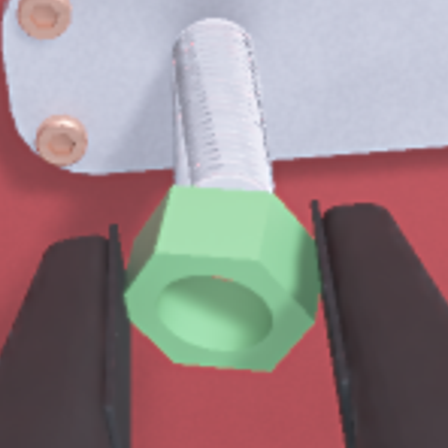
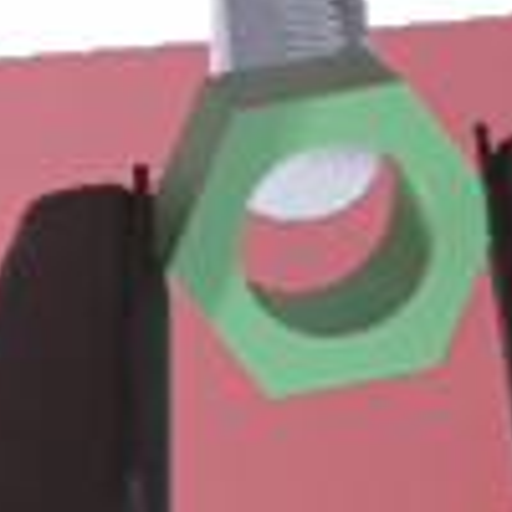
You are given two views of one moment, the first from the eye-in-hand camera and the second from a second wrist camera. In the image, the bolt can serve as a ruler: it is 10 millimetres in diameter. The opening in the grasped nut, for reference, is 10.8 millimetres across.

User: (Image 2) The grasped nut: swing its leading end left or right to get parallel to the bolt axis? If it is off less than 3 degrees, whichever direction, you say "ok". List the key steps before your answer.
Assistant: Leading end at [299, 198]
10 mm back along its center line: [344, 248]
If it were straight, that would be at [305, 302]
The difference has a component of 41.9 px right
At about 18.95 px/mm, that's 41.9 / 18.95 = 2.2 mm
Its tail end leans asin(2.2 / 10) = 13° that way, so its leading end points left
Answer: right
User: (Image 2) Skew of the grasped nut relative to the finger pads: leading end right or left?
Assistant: left
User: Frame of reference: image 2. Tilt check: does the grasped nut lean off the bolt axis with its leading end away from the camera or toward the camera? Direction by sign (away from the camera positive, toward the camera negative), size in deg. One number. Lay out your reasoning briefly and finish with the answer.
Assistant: Leading end at [299, 198]
10 mm back along its center line: [344, 248]
If it were straight, that would be at [305, 302]
The difference has a component of 43.6 px toward the camera
At about 15.57 px/mm, that's 43.6 / 15.57 = 2.8 mm
Its tail end leans asin(2.8 / 10) = 16° that way, so its leading end points away from the camera
Answer: 16
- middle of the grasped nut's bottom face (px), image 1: [229, 244]
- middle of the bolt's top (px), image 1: [226, 218]
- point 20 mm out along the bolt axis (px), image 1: [236, 337]
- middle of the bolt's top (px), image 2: [298, 151]
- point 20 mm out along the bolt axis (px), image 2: [311, 359]
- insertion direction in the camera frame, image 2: [-0.01, -0.52, 0.85]
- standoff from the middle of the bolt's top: 4.8 mm
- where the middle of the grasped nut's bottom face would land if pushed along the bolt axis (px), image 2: [296, 152]
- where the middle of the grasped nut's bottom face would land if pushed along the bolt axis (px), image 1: [227, 217]
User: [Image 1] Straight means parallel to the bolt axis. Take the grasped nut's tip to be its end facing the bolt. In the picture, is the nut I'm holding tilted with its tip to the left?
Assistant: No
